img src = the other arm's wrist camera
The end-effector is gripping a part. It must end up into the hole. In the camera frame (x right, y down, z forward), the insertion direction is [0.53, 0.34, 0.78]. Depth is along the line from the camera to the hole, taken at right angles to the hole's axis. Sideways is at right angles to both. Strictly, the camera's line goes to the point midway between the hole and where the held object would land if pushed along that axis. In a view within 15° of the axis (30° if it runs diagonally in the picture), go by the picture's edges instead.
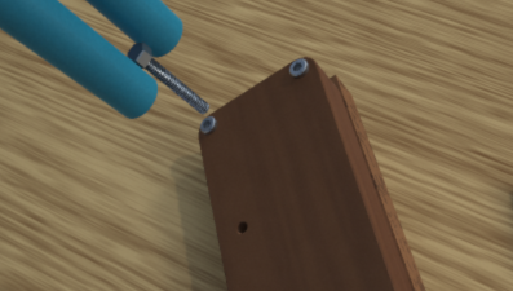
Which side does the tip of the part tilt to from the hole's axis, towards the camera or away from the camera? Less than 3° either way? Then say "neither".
neither
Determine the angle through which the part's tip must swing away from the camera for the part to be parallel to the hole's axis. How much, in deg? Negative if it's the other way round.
0.3
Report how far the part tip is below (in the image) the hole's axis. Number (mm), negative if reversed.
-19.2
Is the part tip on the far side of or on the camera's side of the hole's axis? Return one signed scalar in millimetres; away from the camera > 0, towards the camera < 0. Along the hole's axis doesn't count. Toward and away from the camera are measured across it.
-4.3
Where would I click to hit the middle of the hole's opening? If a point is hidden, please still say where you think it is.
(241, 227)
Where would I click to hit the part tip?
(205, 109)
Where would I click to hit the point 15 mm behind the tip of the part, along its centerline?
(162, 74)
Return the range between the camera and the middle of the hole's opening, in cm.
18.0 cm
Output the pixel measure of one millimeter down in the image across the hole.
3.4
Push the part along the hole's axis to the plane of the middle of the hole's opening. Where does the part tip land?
(290, 180)
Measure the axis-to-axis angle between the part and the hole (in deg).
0.7
